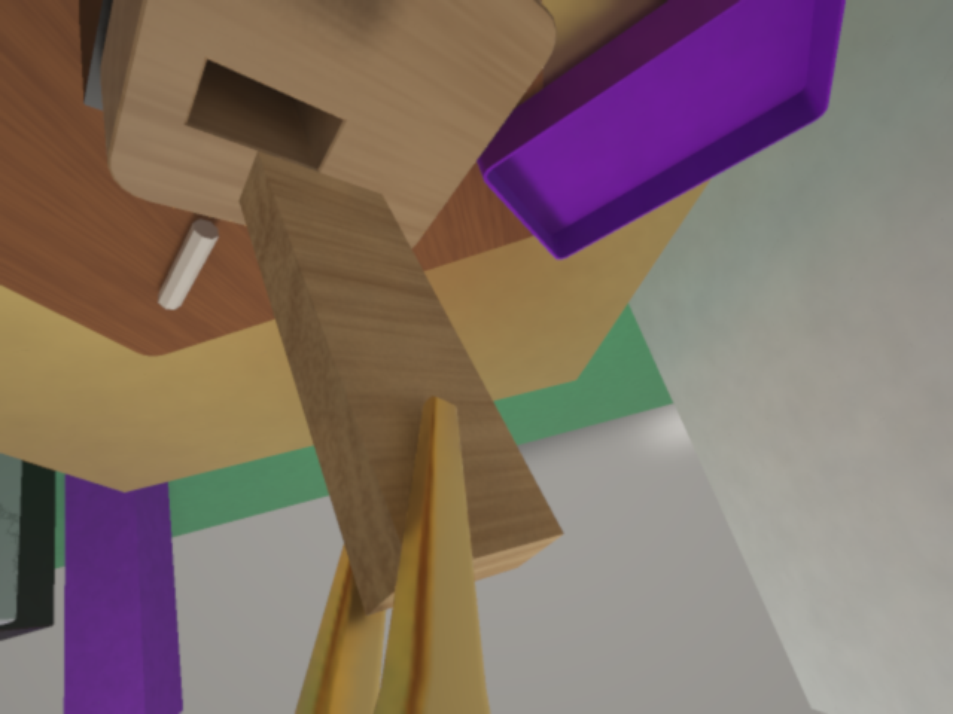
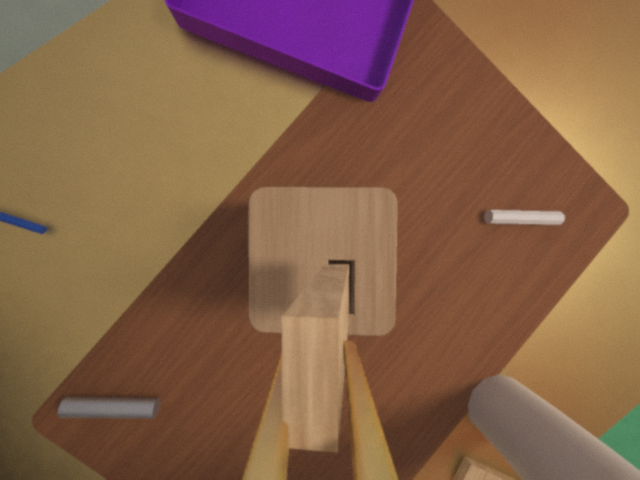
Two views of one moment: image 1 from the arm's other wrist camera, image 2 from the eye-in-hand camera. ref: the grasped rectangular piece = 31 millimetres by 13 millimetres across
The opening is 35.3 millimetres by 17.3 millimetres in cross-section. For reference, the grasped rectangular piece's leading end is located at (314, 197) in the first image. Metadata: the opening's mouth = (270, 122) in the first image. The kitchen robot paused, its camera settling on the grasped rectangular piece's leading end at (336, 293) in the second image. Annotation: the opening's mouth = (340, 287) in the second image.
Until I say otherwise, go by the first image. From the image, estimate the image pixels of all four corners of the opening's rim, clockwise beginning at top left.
(207, 59), (344, 120), (318, 170), (187, 123)
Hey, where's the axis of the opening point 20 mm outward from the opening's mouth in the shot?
(285, 169)
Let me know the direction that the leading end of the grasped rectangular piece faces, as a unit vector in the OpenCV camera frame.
[-0.42, -0.77, 0.48]
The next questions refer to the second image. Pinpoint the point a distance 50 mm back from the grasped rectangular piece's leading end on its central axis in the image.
(327, 322)
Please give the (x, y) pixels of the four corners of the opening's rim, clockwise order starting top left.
(327, 260), (354, 260), (353, 314), (327, 313)
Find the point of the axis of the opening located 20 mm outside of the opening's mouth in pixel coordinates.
(341, 294)
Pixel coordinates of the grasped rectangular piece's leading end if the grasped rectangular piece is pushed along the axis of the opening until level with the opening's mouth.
(336, 282)
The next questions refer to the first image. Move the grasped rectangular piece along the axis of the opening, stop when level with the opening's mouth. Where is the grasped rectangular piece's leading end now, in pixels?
(286, 118)
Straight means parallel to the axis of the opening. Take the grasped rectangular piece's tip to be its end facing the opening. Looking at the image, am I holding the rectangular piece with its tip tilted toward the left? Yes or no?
Yes
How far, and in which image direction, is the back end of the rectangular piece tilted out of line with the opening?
2.1° to the right
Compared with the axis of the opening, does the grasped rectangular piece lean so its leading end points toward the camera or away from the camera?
away
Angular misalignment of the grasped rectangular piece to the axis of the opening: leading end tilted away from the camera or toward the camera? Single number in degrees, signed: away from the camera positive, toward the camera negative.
2.9
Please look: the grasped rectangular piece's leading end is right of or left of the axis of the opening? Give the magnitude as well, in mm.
right, 4.4 mm
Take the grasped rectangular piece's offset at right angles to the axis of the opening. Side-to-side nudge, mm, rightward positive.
-4.4 mm
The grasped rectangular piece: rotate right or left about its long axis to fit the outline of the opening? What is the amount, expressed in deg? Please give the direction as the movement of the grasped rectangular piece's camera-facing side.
right, 0.5°
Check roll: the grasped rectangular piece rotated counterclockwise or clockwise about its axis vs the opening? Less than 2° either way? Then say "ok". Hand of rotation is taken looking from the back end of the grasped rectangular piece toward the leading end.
ok
